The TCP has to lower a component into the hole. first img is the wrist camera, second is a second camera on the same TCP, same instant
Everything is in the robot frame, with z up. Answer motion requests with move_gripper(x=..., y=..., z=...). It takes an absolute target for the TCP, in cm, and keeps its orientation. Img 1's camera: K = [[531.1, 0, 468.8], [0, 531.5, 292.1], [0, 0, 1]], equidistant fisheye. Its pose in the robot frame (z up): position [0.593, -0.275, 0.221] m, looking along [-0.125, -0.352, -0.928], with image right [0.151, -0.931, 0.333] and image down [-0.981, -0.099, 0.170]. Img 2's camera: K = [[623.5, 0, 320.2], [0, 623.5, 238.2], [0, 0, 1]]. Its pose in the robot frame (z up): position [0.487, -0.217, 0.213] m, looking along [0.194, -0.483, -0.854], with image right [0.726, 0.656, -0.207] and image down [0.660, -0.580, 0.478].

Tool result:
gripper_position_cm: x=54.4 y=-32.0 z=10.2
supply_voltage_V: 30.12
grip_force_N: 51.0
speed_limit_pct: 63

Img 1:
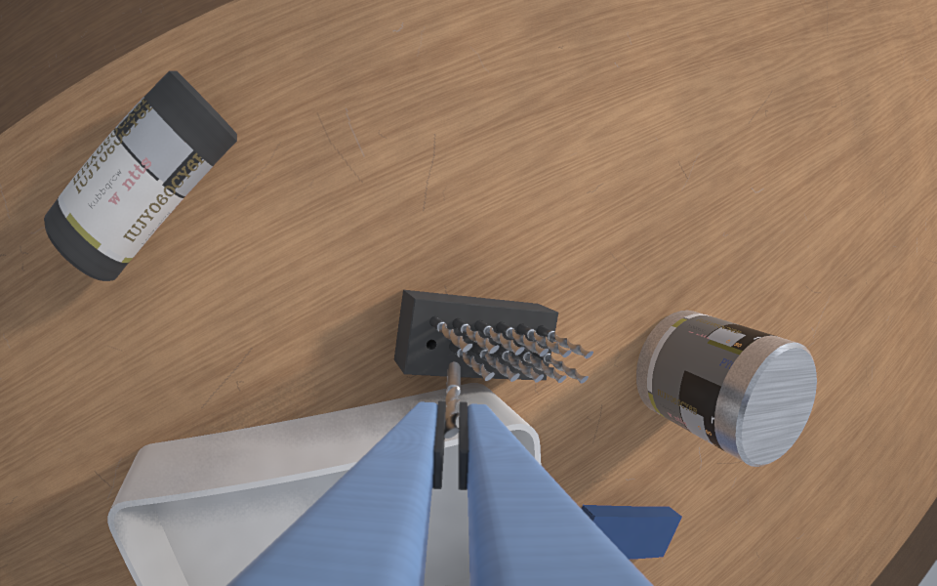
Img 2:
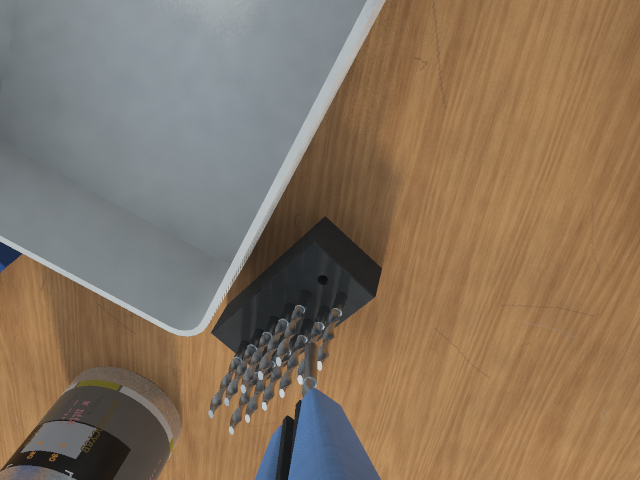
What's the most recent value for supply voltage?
30.12 V

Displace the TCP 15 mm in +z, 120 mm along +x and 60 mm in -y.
move_gripper(x=66.4, y=-38.0, z=11.7)

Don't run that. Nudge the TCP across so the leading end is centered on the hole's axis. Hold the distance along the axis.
move_gripper(x=54.1, y=-32.4, z=10.2)
